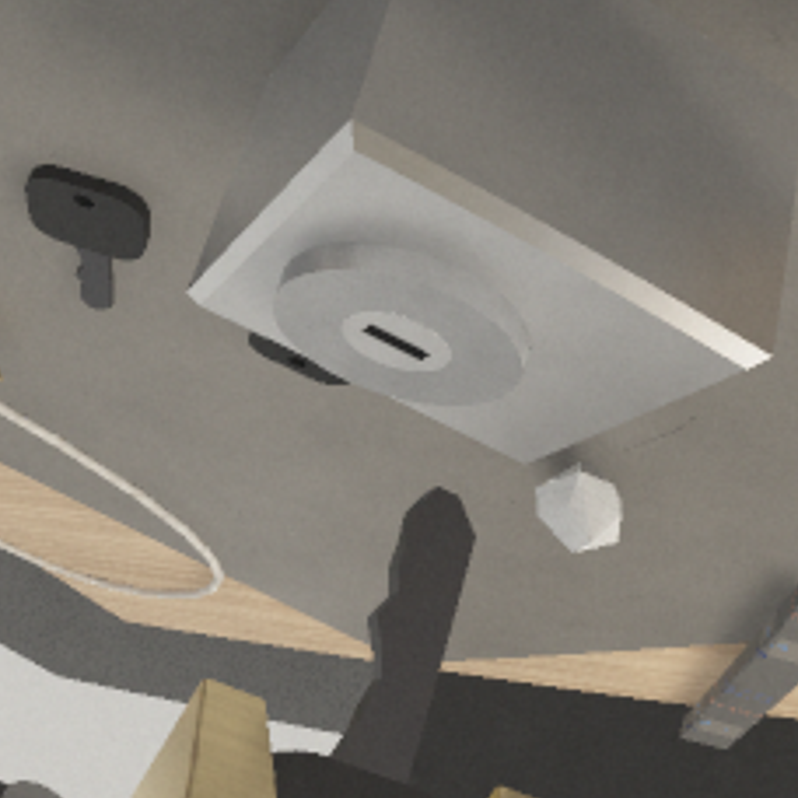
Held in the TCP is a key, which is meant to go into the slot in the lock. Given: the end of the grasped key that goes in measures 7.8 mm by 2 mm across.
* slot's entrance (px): [396, 342]
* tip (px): [443, 493]
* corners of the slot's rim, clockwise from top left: [361, 330], [370, 323], [431, 354], [420, 360]
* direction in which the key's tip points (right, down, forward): [0.32, -0.90, 0.30]
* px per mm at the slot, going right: 8.3
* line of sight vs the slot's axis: 63°
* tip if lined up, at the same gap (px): [328, 559]
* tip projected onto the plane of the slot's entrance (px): [513, 236]
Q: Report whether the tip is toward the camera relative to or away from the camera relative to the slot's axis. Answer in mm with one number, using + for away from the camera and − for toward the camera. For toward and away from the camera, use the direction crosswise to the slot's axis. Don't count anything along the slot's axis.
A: -30.5
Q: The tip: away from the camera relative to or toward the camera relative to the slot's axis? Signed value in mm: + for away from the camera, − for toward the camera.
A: -30.5
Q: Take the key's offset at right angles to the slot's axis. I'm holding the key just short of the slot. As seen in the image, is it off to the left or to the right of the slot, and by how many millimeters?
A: To the right, 9.2 mm
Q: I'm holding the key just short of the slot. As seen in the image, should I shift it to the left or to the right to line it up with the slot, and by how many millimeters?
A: To the left, 9.2 mm
